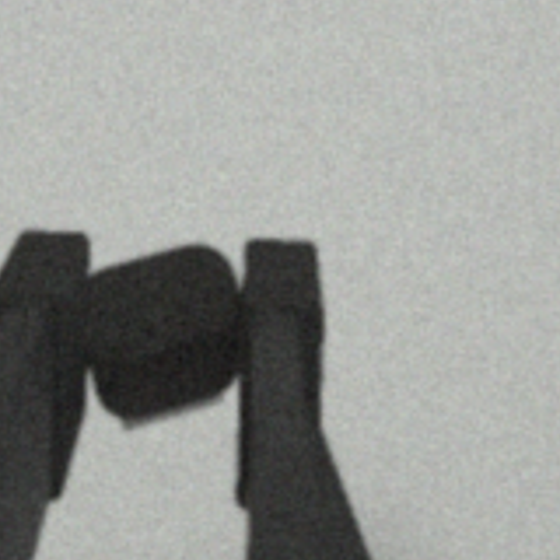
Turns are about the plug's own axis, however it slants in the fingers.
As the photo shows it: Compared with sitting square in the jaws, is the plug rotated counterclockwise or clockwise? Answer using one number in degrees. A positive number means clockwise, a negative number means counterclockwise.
-19
